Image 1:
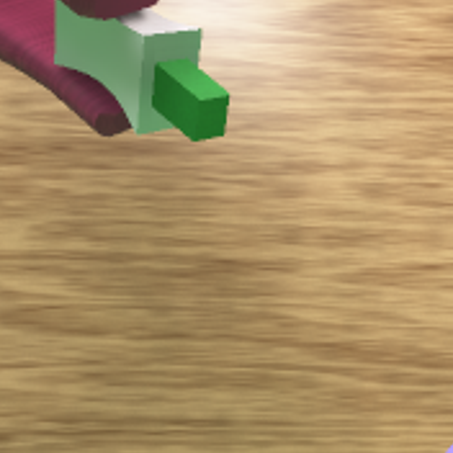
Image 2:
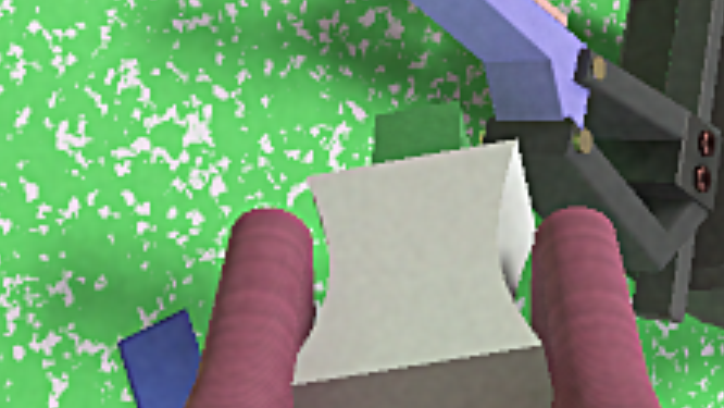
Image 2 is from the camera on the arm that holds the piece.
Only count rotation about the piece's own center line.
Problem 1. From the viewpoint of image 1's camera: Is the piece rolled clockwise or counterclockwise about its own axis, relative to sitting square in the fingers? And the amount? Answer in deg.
12 deg clockwise
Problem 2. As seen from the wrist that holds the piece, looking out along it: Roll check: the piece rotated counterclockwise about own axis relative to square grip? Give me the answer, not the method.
Yes
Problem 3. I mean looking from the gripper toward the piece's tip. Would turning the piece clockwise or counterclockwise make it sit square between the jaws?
Clockwise
